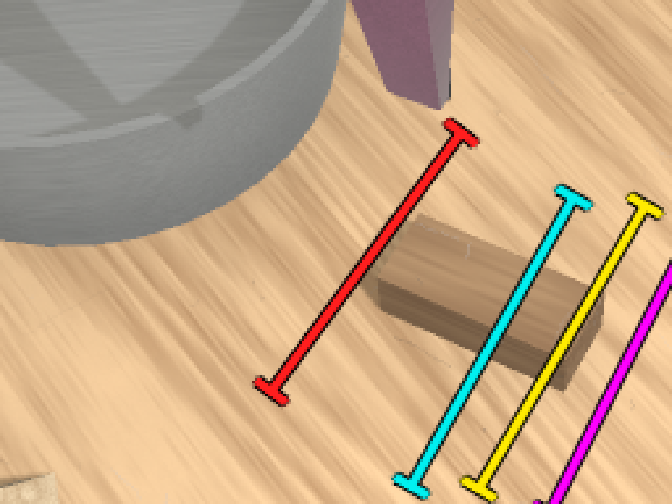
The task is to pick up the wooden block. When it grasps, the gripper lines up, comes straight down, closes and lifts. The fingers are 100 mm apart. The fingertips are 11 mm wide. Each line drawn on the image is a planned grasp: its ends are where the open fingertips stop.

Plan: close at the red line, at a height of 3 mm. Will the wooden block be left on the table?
Yes
